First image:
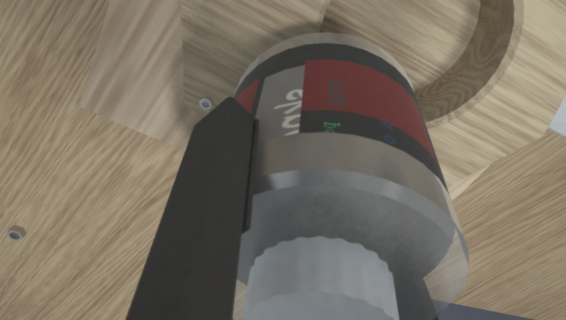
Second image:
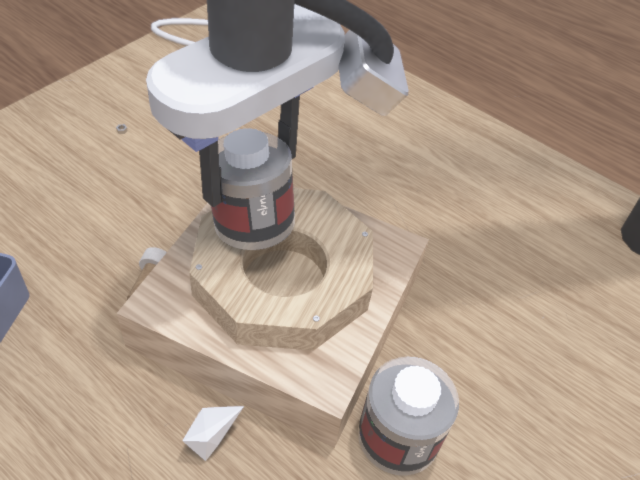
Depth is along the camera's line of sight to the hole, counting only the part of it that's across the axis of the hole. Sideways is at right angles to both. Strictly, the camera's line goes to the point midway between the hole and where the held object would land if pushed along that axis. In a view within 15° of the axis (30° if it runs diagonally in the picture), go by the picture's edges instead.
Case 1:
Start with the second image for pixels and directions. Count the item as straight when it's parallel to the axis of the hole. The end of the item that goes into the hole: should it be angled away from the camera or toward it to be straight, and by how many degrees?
Away from the camera, 5°
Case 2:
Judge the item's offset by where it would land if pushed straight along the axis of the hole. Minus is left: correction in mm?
24 mm
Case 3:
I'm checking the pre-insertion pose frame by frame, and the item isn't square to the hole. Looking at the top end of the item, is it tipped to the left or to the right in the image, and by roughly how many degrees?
To the left, about 5°
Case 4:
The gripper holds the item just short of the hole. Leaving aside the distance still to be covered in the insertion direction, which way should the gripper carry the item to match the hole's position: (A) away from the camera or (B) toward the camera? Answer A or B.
B
